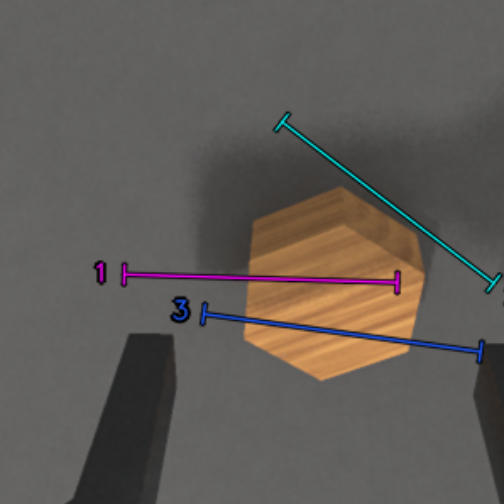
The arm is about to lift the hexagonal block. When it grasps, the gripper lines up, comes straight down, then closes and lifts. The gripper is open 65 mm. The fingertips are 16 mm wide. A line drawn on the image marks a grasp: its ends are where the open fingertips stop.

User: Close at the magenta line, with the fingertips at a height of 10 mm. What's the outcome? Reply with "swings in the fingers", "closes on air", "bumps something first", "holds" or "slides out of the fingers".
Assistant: bumps something first
